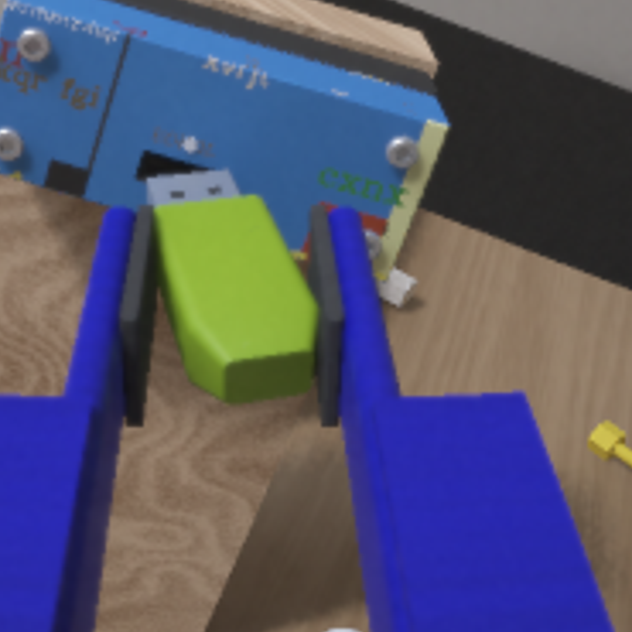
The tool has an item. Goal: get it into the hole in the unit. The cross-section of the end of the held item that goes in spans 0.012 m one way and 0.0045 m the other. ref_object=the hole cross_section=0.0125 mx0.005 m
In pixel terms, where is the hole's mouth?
(179, 176)

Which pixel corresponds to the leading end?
(188, 186)

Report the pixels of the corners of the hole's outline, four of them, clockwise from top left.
(143, 149), (226, 173), (216, 202), (133, 179)

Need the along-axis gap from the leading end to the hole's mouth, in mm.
3 mm

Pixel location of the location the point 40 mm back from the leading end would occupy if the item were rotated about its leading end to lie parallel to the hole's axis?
(176, 331)

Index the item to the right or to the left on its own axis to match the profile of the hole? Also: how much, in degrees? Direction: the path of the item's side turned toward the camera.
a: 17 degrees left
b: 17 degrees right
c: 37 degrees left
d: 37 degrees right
b

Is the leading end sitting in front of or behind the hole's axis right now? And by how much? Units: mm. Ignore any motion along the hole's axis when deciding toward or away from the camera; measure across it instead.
0 mm

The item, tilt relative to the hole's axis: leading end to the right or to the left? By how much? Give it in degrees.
left, 14 degrees

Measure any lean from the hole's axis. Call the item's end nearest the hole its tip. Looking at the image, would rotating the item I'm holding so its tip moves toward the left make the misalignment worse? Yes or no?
Yes

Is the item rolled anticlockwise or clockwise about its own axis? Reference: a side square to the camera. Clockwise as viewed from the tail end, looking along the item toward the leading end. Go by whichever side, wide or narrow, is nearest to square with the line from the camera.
clockwise

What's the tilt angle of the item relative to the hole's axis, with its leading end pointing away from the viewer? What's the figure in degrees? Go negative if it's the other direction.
-5

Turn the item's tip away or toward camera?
away

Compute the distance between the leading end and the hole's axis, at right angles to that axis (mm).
1 mm
